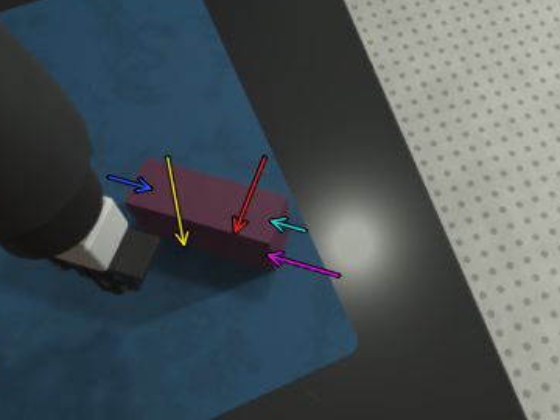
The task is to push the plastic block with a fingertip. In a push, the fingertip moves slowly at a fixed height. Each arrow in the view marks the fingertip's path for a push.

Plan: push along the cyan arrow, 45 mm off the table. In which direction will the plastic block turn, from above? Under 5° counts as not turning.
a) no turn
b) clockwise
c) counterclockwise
a
